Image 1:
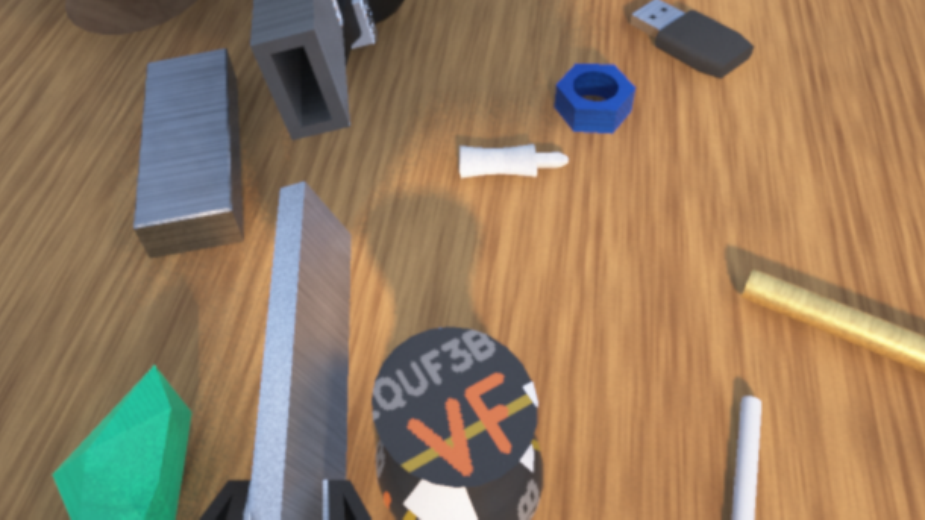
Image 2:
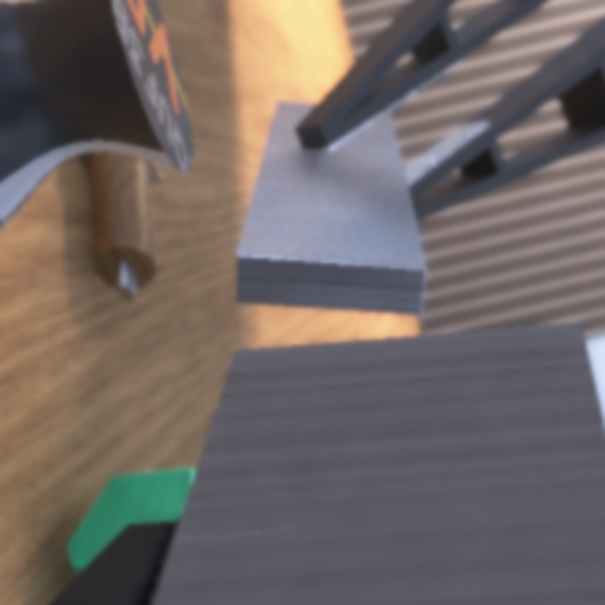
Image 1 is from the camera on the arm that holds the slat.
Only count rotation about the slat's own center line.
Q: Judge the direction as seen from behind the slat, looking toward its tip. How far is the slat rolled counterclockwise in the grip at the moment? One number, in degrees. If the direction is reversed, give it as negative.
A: +28
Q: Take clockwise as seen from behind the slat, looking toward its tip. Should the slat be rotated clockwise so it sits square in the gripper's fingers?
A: Yes
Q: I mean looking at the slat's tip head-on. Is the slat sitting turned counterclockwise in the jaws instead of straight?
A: No
